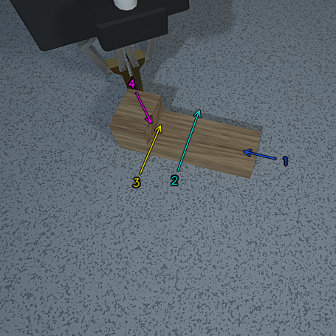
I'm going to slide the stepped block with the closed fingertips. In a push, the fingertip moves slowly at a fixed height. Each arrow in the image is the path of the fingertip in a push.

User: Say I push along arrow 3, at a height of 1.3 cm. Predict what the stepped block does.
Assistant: It slides, and turns clockwise by about 25° (seen from above).
